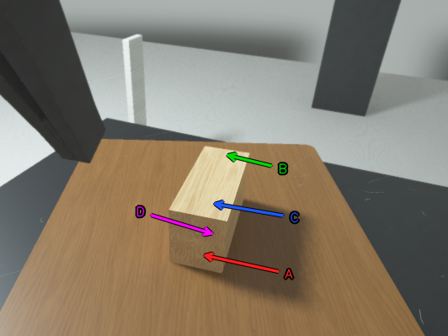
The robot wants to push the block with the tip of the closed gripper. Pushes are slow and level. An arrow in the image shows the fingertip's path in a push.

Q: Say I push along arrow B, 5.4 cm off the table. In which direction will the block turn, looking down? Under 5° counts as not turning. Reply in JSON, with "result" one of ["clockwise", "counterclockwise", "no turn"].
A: {"result": "counterclockwise"}
